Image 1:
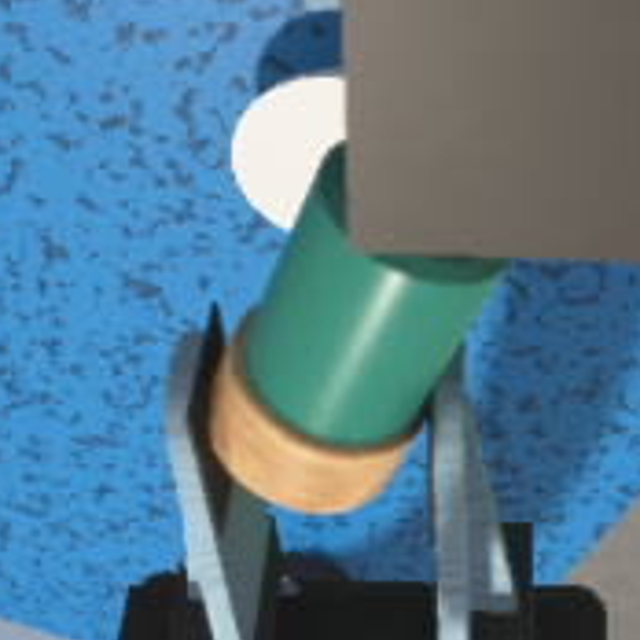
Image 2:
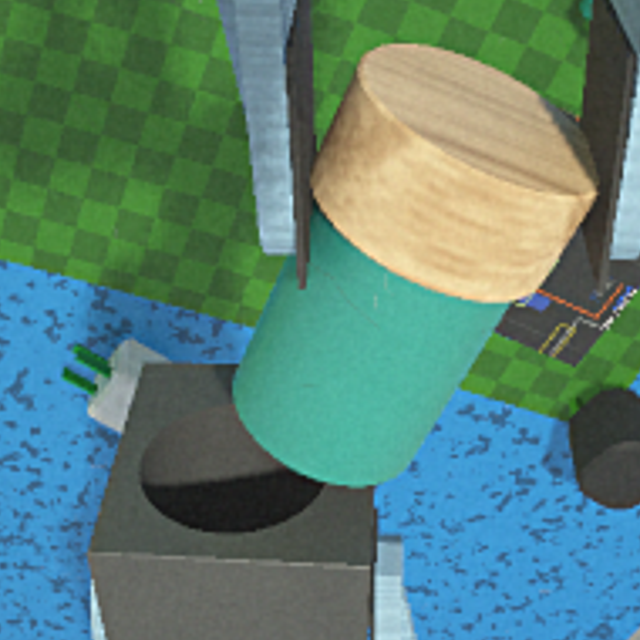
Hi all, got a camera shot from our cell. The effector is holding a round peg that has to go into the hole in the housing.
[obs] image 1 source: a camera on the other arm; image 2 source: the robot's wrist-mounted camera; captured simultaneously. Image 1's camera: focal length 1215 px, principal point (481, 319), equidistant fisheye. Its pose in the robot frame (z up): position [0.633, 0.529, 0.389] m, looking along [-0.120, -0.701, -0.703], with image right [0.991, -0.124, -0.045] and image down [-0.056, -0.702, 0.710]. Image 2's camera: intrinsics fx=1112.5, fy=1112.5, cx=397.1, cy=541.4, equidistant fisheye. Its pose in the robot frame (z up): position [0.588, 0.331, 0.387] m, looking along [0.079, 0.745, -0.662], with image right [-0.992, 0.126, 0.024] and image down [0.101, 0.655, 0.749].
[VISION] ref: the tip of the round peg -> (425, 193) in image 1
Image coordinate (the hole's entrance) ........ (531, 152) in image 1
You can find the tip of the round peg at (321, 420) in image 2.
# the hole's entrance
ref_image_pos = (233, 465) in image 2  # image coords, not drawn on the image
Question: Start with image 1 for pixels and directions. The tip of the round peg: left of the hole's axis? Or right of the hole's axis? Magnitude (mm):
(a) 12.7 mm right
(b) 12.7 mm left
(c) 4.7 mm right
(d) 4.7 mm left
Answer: b
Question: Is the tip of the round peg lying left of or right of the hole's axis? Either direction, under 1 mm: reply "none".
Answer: Left
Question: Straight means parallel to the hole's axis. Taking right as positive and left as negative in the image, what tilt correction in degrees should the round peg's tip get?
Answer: -21°
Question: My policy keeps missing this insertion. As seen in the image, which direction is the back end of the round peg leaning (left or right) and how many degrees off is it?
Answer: Left, 21 degrees
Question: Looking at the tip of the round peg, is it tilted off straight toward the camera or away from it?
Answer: Away
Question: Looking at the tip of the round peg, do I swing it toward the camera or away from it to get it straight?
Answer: Toward
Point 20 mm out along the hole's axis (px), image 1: (519, 268)
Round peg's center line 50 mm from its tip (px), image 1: (305, 423)
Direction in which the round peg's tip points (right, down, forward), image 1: [0.40, -0.64, -0.66]
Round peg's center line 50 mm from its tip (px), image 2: (480, 125)
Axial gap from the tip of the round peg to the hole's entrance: 8.3 mm
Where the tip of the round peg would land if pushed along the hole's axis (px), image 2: (321, 464)
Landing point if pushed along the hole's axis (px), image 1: (427, 142)
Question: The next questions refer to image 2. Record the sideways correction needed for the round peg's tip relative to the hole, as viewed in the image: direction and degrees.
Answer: Right, 20°
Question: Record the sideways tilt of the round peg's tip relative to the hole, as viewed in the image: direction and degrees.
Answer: Left, 20°
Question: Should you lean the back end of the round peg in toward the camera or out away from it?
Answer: away
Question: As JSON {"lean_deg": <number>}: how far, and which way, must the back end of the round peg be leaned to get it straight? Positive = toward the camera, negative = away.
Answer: {"lean_deg": -4}
